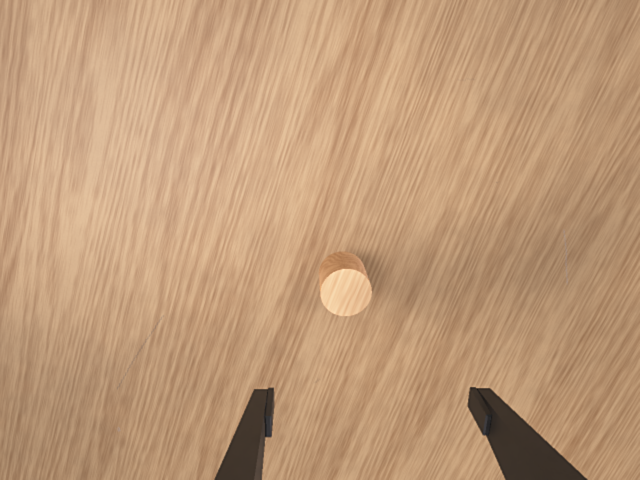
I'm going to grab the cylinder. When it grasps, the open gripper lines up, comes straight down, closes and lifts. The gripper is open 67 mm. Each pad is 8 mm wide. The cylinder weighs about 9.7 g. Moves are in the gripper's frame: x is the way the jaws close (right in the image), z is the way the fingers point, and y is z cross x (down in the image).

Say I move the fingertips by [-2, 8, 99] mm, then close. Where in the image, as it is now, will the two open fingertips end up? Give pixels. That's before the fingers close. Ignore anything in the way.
[281, 296] and [401, 297]

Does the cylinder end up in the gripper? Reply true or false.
true
